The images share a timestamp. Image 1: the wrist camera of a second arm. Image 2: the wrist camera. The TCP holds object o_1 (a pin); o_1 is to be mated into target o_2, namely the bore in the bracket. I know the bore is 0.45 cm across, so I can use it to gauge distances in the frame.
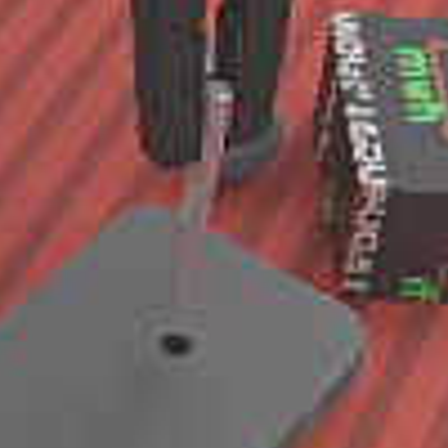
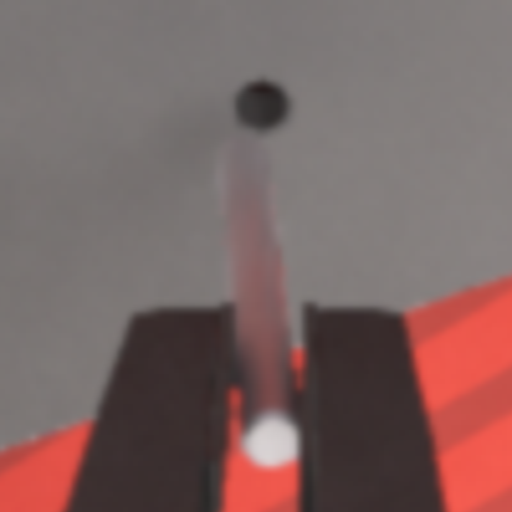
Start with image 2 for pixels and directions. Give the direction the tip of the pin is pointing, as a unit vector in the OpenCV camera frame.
[-0.08, -0.29, 0.95]
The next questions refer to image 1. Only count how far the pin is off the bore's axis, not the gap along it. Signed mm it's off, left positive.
1 mm
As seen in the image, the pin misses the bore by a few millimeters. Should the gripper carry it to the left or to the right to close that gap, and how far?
To the right, 1 mm
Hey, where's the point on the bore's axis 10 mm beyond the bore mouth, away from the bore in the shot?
(182, 296)
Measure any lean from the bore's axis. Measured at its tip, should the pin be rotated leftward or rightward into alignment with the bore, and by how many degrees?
Rightward, 2.7°
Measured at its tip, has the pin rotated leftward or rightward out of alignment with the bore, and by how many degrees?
Leftward, 2.7°
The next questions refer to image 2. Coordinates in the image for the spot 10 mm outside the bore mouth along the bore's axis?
(258, 168)
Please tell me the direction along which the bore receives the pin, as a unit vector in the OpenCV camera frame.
[0.00, -0.32, 0.95]
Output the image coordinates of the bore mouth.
(261, 107)
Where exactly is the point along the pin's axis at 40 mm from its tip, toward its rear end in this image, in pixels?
(272, 436)
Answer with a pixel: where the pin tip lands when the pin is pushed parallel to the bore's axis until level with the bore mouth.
(246, 108)
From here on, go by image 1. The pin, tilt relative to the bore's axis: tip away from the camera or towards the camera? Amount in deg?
towards, 4.4°
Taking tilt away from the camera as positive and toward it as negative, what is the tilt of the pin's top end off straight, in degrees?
+4.4°
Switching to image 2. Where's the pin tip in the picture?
(242, 156)
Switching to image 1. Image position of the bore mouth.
(176, 342)
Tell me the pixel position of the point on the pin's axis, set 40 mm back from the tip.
(218, 92)
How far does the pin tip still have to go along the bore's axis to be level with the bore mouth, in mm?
8 mm
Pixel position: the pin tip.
(174, 309)
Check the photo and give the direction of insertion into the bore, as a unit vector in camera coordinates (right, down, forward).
[-0.03, 0.76, 0.65]
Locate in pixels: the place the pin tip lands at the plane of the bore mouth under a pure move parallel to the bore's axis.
(169, 345)
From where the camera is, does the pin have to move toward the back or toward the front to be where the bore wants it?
back
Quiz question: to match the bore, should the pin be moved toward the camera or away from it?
Away from it
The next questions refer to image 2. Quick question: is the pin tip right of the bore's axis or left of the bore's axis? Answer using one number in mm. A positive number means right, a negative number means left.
-1
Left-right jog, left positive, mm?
-1 mm
